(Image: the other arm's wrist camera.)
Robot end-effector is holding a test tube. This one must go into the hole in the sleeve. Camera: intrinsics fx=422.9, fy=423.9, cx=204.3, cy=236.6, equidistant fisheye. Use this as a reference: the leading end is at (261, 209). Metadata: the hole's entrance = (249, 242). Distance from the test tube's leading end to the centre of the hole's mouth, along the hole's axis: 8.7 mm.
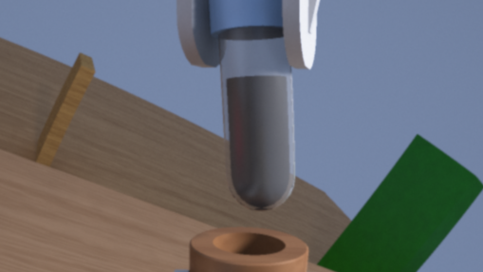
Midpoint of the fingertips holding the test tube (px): (250, 65)
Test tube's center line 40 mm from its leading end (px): (254, 41)
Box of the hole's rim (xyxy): [212, 232, 285, 255]
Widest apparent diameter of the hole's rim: 73 px
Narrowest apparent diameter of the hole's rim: 22 px
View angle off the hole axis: 72 degrees
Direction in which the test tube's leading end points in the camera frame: [0.06, 0.95, 0.29]
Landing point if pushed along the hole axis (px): (259, 244)
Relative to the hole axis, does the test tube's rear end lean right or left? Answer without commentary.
Left
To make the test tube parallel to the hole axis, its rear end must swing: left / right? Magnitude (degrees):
Right, 5 degrees
